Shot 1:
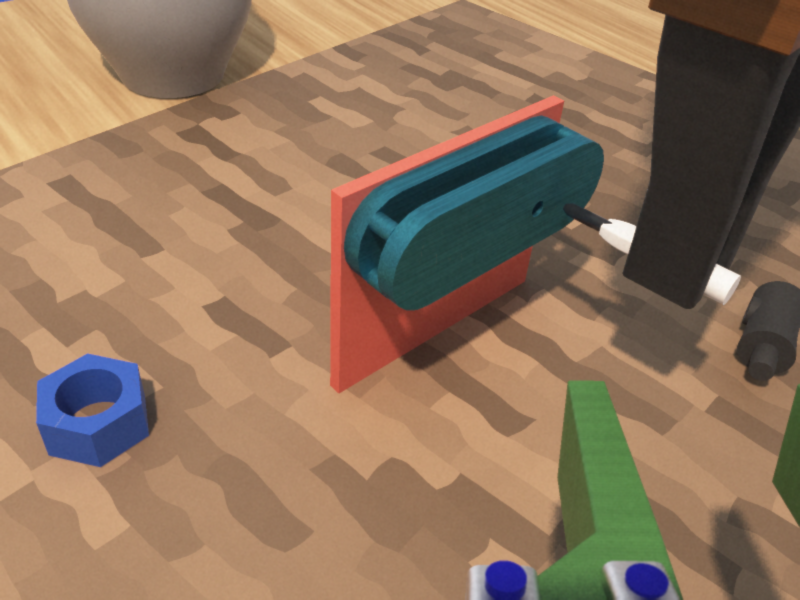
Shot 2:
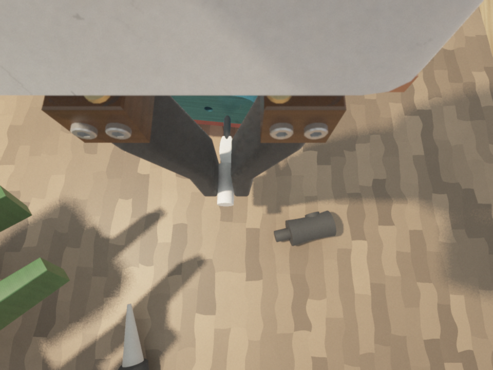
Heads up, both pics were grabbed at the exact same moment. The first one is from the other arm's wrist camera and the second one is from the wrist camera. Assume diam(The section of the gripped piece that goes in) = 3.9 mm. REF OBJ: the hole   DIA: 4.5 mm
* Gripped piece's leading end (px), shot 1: (565, 206)
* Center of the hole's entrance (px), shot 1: (538, 208)
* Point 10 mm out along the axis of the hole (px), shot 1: (566, 226)
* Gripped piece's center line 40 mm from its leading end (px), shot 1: (696, 272)
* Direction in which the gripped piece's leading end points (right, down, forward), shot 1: [-0.74, -0.48, 0.47]
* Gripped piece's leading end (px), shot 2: (227, 116)
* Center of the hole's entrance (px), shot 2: (208, 109)
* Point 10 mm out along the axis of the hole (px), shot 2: (205, 125)
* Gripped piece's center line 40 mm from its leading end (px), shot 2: (225, 185)
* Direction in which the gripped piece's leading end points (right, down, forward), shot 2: [0.00, -0.96, 0.28]
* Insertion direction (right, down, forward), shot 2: [0.10, -0.96, 0.28]
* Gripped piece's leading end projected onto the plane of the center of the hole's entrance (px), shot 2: (227, 113)
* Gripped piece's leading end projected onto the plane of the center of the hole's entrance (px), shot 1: (560, 203)
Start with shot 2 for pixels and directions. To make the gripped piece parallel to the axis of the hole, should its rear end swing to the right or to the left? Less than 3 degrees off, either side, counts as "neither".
Left
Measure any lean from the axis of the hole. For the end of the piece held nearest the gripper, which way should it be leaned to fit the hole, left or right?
left
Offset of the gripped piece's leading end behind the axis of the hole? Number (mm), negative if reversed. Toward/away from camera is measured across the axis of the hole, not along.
1
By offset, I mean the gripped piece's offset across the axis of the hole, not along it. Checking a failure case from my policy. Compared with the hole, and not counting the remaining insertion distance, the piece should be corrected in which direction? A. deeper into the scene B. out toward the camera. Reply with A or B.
B
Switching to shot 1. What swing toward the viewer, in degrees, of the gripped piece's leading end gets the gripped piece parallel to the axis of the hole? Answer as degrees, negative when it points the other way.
-4.7
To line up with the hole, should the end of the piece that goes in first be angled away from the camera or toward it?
away
